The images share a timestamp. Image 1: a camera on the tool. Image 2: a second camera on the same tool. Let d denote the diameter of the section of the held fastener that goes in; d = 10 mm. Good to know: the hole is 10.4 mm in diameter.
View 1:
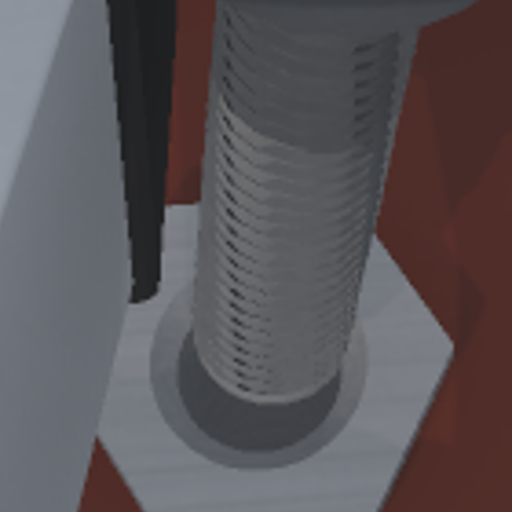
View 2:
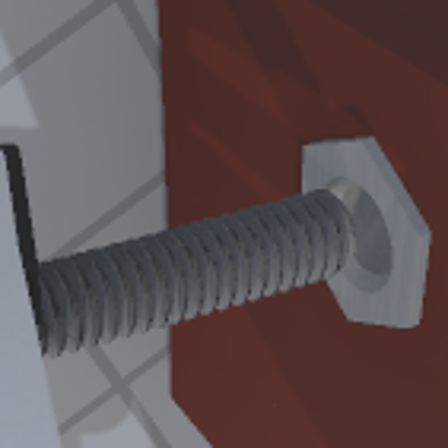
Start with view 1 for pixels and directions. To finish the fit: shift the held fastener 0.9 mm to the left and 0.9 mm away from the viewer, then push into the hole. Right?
No. That move goes the wrong way. Swing the held fastener's back end 5° to the left, pivoting on its tip. Move the held fastener 0.9 mm to the left and 0.9 mm toward the viewer. Then slide it straight in.
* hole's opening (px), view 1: (258, 360)
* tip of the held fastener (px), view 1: (270, 329)
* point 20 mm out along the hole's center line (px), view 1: (245, 236)
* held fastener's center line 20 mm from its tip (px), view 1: (290, 196)
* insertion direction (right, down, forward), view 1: [0.00, 0.59, 0.81]
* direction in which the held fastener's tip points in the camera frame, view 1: [-0.09, 0.59, 0.80]
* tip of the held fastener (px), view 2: (331, 231)
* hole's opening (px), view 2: (355, 235)
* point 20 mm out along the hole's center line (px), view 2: (201, 293)
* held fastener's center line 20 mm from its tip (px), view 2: (175, 275)
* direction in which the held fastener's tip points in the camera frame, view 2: [0.94, -0.21, 0.26]
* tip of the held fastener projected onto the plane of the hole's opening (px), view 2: (350, 224)
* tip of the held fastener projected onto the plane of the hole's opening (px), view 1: (272, 343)
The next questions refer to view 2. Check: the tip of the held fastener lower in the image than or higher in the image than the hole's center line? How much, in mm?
1.3 mm higher
